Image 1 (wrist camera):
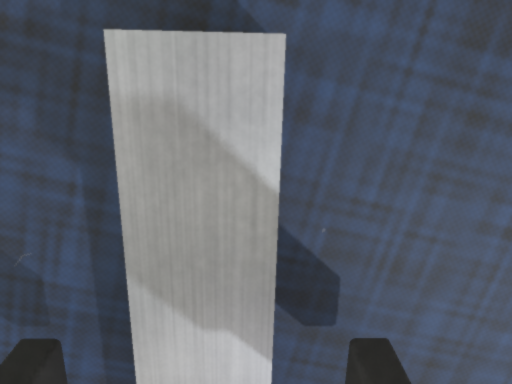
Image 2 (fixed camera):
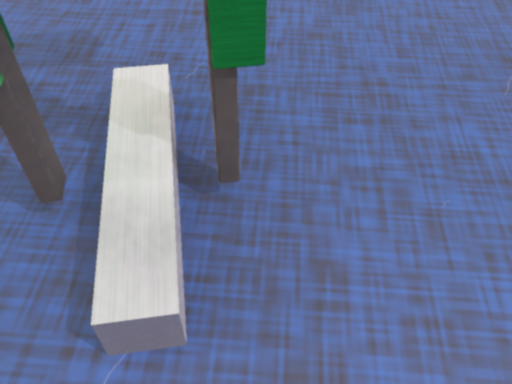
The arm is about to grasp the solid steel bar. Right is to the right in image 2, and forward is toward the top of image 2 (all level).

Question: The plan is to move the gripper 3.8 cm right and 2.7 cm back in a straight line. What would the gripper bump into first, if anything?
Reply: The solid steel bar
